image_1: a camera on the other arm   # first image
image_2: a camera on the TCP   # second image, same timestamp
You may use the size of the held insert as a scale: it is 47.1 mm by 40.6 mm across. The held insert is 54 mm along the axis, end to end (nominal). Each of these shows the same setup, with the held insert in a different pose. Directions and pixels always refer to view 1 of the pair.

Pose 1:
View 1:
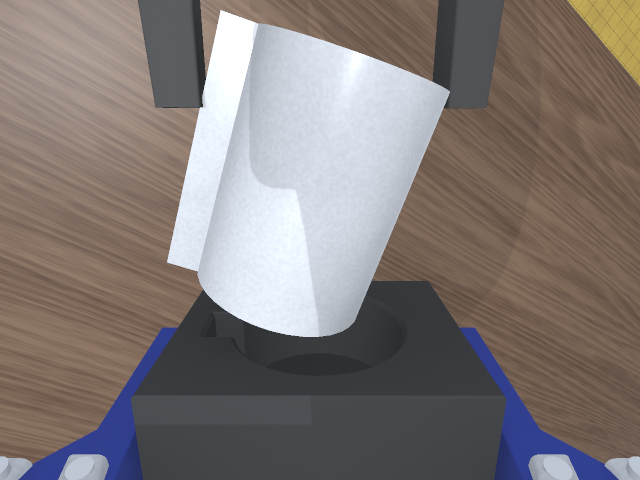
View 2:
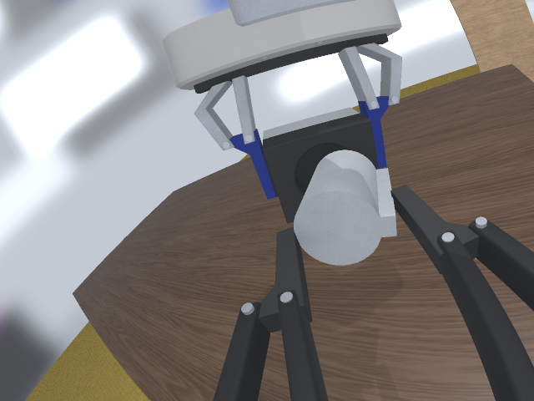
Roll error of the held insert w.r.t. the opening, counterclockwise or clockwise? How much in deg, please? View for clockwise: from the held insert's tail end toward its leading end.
0.3° clockwise
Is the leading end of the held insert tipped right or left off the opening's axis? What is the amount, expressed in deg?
17.9° left
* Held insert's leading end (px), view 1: (280, 285)
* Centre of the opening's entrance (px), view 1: (318, 323)
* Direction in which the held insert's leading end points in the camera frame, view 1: [-0.31, 0.89, 0.34]
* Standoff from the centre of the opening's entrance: 9 mm

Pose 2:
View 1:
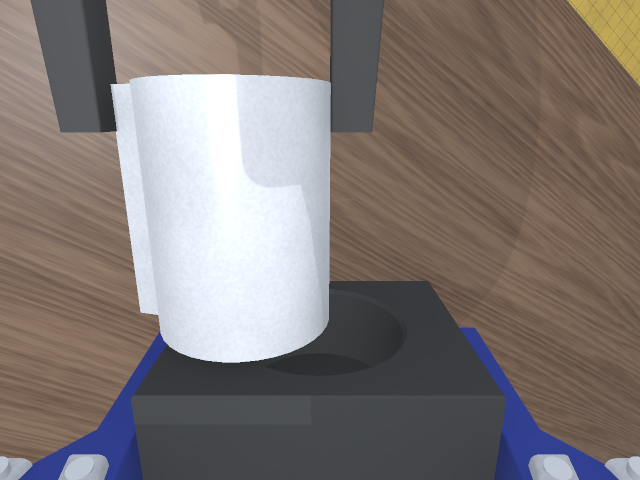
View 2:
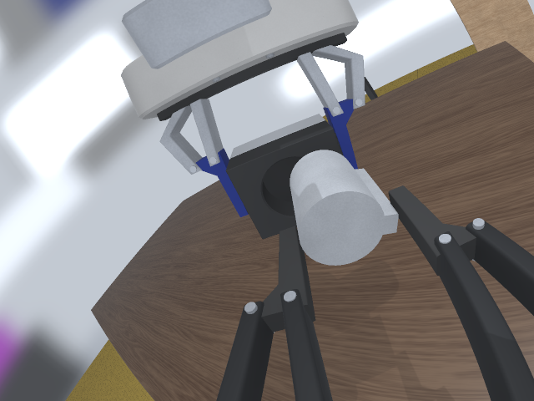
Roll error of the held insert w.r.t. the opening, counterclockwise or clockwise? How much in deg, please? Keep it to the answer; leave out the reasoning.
14.9° clockwise
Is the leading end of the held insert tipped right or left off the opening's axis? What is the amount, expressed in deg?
0.0°
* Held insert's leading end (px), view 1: (247, 315)
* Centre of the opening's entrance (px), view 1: (318, 323)
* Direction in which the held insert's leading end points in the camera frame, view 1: [0.00, 0.96, 0.29]
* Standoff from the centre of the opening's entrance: 2 mm

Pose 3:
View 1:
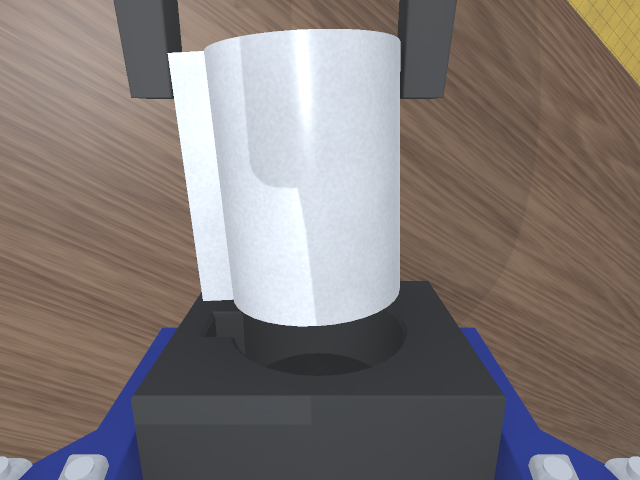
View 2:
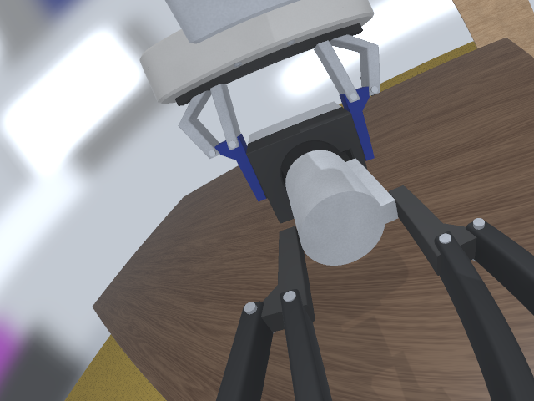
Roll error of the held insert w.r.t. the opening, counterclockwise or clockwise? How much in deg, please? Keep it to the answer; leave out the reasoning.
0.0°
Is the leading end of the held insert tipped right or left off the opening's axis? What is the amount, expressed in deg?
3.0° right
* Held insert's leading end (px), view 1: (316, 286)
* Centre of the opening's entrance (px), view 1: (318, 323)
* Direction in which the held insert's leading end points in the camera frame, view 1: [0.05, 0.96, 0.28]
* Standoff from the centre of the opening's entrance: 9 mm

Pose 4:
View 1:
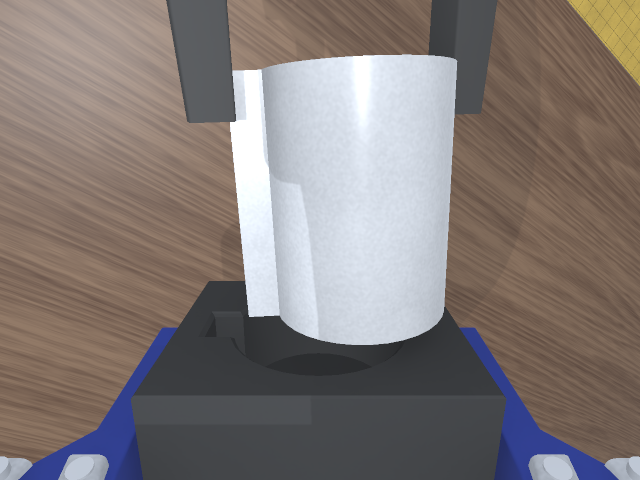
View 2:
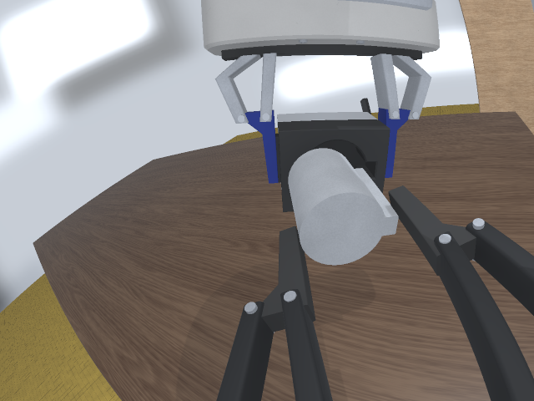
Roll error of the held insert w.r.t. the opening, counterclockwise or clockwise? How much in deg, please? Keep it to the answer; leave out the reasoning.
1.7° counterclockwise
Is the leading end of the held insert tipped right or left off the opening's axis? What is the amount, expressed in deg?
2.3° right
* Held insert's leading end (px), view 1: (359, 301)
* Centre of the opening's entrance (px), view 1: (318, 323)
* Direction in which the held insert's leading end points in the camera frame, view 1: [0.04, 0.96, 0.29]
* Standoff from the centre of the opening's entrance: 5 mm
